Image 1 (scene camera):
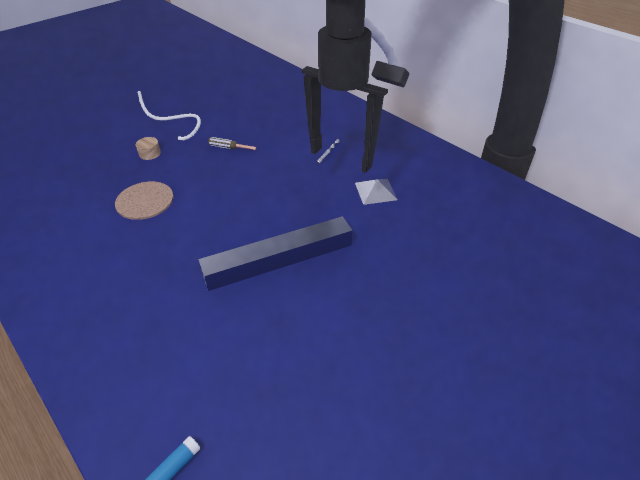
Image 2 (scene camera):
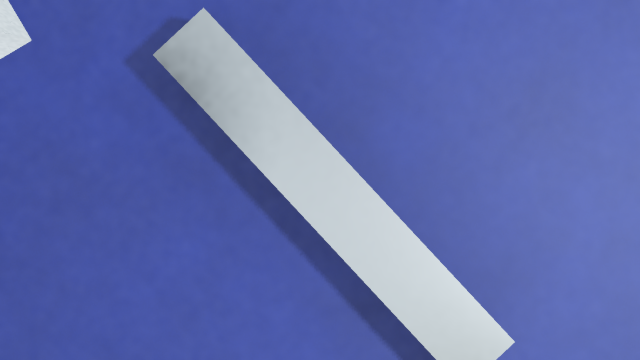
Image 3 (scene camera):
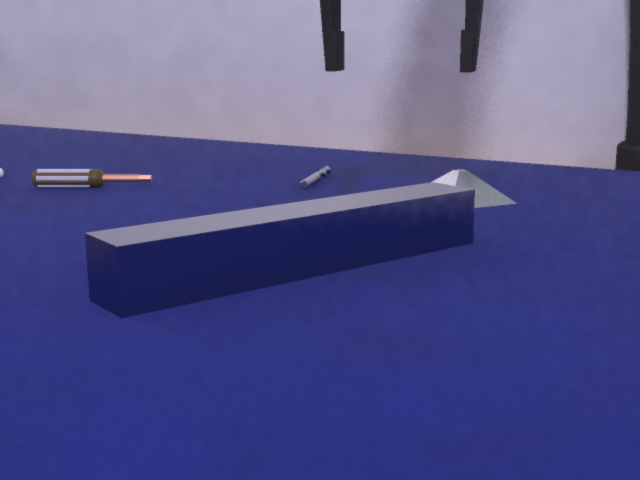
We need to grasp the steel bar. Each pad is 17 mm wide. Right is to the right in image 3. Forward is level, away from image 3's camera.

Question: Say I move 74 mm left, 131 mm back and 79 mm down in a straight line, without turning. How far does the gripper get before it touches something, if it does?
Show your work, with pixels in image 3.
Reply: Path of the gripper's tip: (399, 71) to (278, 234)
Height above the table: 96 mm to 18 mm
After 140 mm, a finger hits the steel bar at (392, 201).
Answer: About 140 mm
